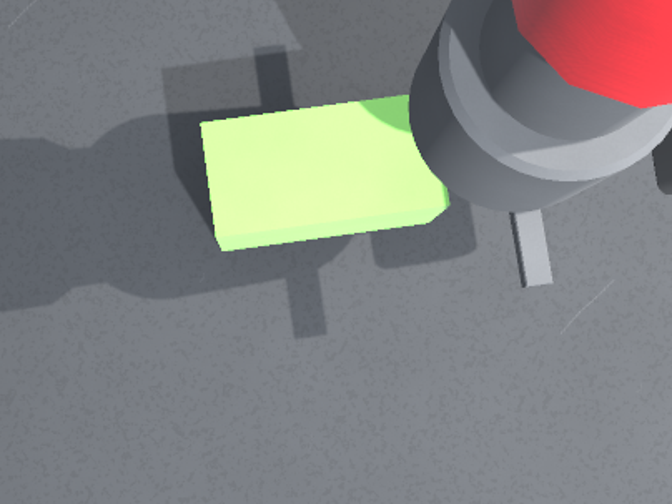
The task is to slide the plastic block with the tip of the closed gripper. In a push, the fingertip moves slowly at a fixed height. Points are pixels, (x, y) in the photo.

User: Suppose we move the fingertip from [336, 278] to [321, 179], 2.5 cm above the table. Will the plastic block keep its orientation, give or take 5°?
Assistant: Yes
